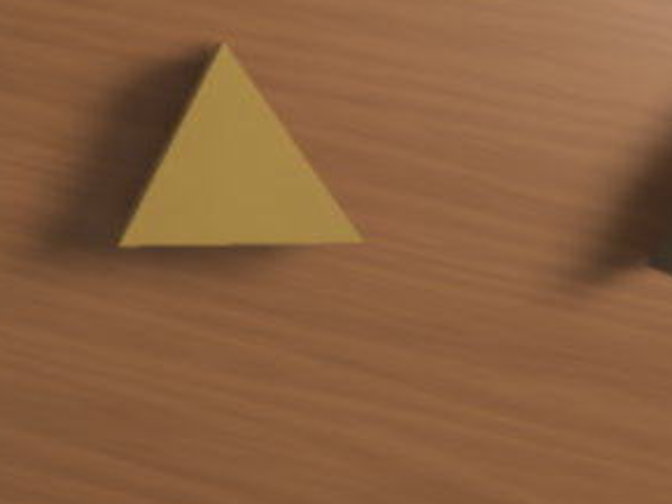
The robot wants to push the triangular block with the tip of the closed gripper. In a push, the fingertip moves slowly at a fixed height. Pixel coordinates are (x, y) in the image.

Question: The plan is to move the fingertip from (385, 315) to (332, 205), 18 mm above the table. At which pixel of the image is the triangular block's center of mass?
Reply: (231, 172)

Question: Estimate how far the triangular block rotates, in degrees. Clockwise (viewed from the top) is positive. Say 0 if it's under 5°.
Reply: -27
